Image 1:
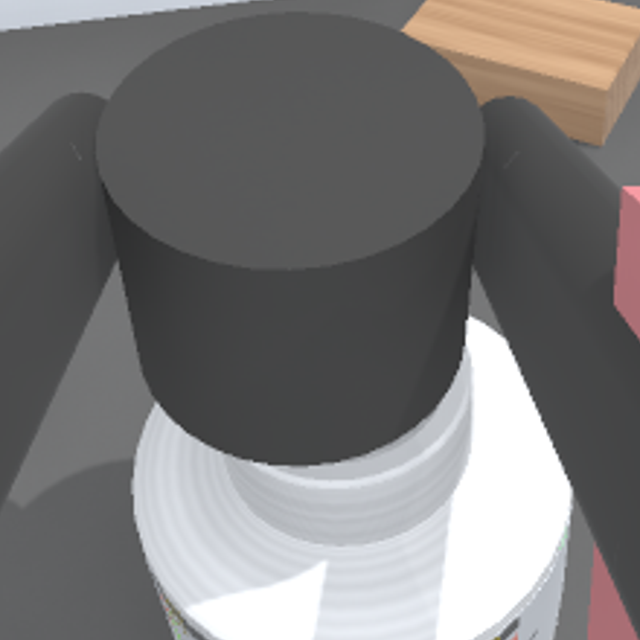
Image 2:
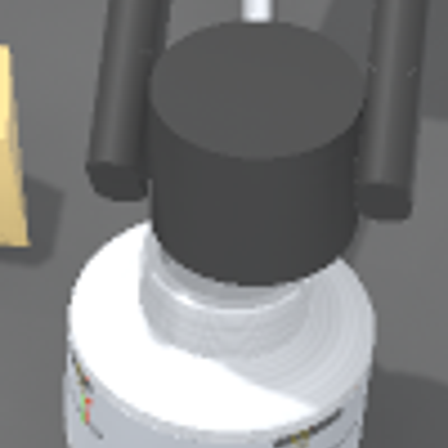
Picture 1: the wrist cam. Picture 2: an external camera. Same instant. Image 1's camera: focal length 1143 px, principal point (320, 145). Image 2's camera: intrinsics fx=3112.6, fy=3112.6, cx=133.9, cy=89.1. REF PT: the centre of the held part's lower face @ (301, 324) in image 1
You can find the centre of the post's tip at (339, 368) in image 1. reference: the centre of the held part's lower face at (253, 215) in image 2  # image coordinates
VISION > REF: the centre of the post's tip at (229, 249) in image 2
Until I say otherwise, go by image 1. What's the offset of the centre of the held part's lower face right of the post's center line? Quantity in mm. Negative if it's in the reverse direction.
-4
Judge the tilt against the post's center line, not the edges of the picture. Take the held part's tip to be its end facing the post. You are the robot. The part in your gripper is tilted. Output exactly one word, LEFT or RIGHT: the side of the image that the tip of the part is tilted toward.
LEFT
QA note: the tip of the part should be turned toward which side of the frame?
Right
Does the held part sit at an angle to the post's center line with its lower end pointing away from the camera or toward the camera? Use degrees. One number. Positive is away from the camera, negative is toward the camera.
1
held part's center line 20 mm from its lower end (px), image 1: (294, 200)
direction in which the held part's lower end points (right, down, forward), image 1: [0.03, 0.74, 0.67]
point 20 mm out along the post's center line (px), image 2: (237, 169)
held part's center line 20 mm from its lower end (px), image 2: (255, 132)
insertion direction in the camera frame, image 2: [-0.05, 0.74, 0.67]
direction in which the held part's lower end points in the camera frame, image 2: [0.01, 0.76, 0.65]
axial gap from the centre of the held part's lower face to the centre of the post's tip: 9 mm
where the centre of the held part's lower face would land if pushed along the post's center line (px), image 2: (249, 251)
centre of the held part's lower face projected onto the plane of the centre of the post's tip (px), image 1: (308, 373)
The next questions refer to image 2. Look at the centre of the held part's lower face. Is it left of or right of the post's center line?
right
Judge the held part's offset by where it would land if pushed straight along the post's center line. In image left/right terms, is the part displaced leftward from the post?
No
